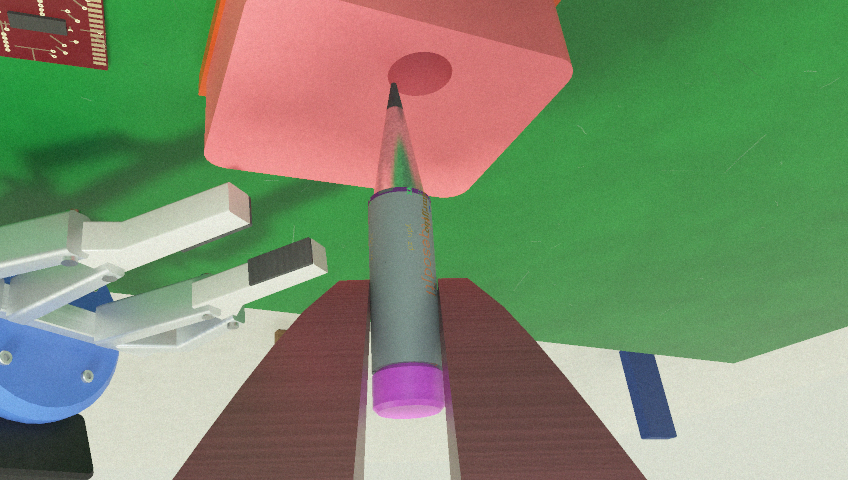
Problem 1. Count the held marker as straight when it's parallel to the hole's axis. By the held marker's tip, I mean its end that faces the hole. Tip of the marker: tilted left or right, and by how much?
Right by 3°
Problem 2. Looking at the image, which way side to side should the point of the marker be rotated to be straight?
Left
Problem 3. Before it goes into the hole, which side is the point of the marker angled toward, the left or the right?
It's angled toward the right.
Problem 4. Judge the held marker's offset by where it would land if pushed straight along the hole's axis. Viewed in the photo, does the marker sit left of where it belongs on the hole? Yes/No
Yes
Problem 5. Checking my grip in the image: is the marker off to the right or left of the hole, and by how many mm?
Left, 7 mm
